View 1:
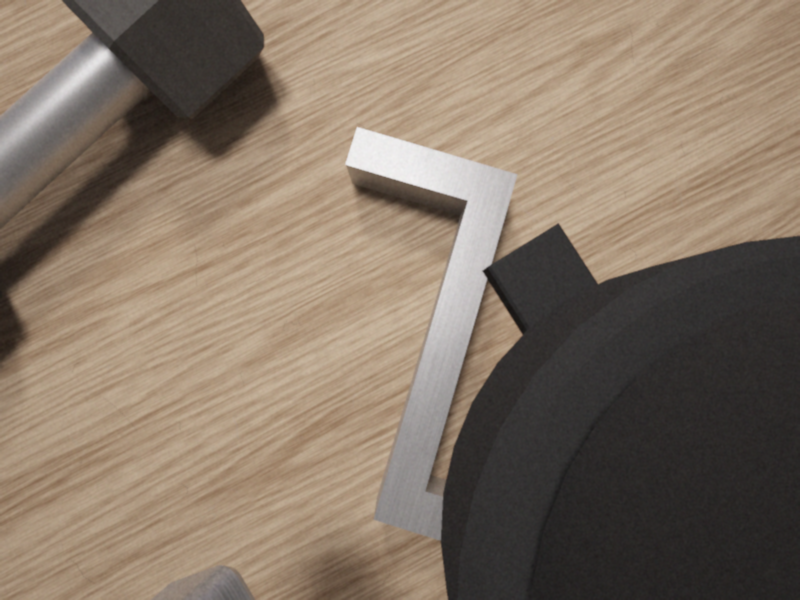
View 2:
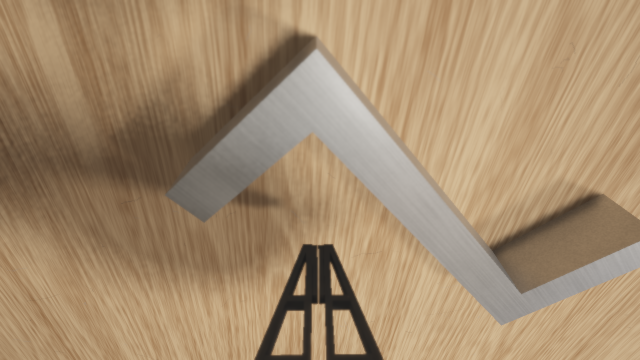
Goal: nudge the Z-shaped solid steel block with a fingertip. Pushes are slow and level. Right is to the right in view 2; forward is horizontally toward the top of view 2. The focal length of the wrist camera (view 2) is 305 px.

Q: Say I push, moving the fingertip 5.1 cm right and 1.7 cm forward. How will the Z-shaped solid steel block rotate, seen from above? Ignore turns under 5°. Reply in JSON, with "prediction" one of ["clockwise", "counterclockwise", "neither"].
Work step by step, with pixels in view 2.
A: The push goes from (317, 248) to (472, 209).
In view 2, it goes mostly right.
The center of mass is at (425, 206). Projected to the push's height, it's at (432, 220).
The push's line passes through the center of mass.
Pushing right, through the center of mass, slides it with almost no turn.
Answer: {"prediction": "neither"}

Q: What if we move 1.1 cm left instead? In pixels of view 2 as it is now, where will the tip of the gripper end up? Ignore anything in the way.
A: (286, 248)
